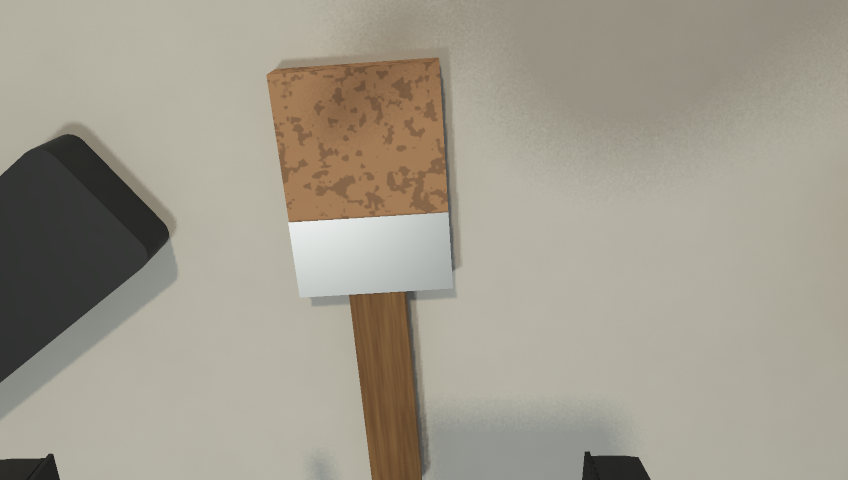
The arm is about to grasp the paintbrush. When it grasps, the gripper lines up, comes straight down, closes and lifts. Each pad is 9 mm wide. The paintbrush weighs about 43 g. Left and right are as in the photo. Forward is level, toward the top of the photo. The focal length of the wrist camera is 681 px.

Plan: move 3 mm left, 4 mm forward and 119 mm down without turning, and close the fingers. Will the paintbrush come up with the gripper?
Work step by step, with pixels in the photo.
Open fingertips: [246, 194] and [491, 191]
Their height above the table: 15 mm
Way in: clear.
Between the pads: nothing. They close 3 mm short of it.
Answer: No
